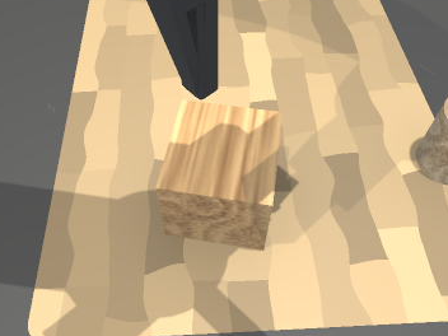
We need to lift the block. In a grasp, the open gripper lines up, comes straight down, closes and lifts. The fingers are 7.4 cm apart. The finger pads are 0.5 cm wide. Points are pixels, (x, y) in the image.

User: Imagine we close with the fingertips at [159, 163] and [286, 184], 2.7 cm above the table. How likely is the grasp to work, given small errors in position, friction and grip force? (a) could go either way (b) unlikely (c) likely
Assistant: c
